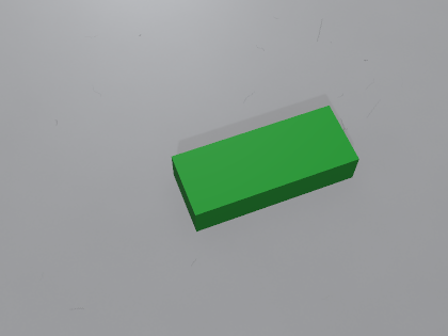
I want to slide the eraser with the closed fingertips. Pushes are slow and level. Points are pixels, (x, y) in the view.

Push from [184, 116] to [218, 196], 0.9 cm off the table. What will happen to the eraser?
It slides, and turns counterclockwise by about 35° (seen from above).
